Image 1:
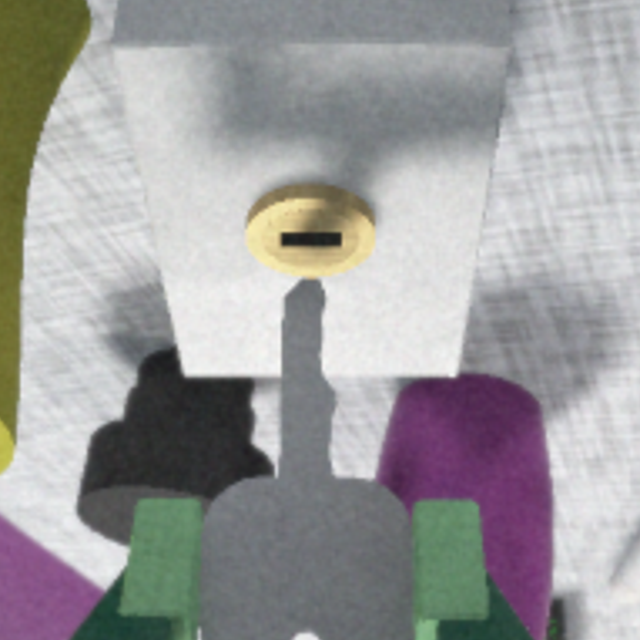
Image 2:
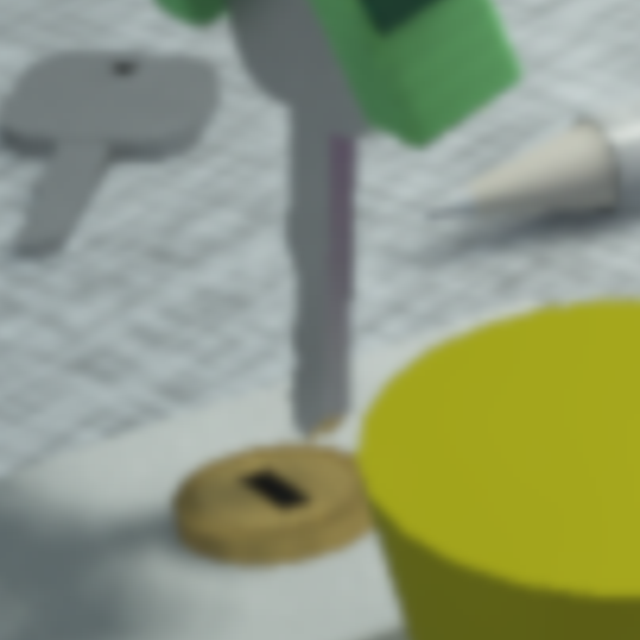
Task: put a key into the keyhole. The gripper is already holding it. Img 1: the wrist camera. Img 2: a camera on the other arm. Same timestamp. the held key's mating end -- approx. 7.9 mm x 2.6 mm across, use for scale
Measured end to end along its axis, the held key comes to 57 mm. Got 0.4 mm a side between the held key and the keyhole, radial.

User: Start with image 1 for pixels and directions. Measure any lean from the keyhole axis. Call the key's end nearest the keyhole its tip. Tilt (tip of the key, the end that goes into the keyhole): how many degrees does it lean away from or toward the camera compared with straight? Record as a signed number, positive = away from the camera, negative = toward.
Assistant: -9°
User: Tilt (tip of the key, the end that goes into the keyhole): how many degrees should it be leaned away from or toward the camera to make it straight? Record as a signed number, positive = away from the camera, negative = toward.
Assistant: 9°
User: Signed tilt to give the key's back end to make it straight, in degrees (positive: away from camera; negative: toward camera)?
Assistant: -9°
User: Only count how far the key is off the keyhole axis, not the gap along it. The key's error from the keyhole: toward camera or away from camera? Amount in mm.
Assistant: Away from camera, 4.5 mm.
